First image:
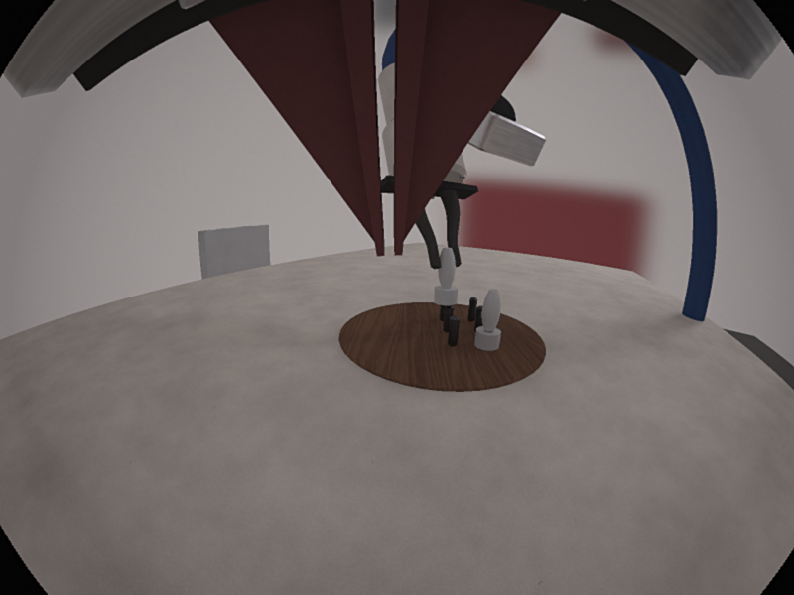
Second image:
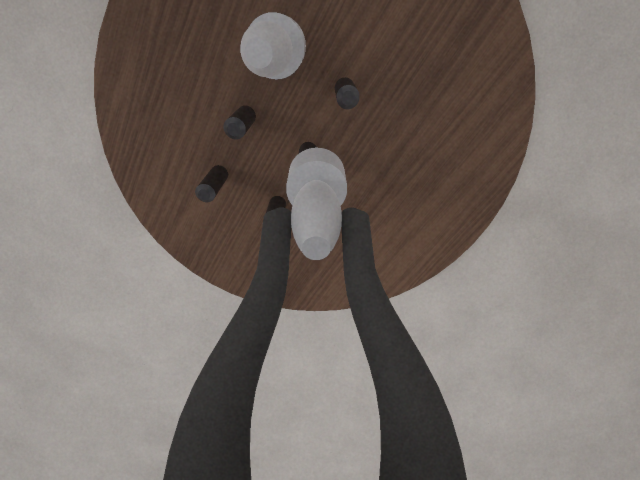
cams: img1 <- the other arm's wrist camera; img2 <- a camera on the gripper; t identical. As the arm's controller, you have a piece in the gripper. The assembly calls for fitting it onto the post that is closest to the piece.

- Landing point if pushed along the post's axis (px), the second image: (317, 171)
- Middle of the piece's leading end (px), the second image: (316, 174)
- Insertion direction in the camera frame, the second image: [0.01, -0.50, 0.87]
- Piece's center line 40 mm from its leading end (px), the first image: (446, 252)
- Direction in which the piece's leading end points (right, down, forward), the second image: [0.00, -0.53, 0.85]
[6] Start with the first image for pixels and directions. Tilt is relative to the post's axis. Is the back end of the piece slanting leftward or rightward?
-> It slants leftward.
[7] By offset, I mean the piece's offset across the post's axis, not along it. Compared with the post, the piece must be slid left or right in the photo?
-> Right
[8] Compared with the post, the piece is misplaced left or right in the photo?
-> Left
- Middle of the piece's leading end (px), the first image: (445, 302)
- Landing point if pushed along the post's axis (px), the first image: (445, 306)
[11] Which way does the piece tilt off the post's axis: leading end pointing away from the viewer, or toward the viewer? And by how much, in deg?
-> Toward, 1°
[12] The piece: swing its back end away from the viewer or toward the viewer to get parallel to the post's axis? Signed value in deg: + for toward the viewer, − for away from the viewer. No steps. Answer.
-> +1
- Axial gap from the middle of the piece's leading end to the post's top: 2.8 mm
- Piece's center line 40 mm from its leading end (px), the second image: (316, 239)
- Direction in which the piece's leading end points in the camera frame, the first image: [0.00, 0.97, 0.26]
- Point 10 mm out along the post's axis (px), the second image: (304, 180)
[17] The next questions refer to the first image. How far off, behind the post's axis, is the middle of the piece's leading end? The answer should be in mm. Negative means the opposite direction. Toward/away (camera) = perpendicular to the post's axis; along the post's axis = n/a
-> -1.9
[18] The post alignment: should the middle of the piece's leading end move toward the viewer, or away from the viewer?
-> Away
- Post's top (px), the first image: (449, 305)
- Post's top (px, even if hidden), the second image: (305, 169)
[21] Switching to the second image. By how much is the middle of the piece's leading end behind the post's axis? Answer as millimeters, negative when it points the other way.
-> +0.3
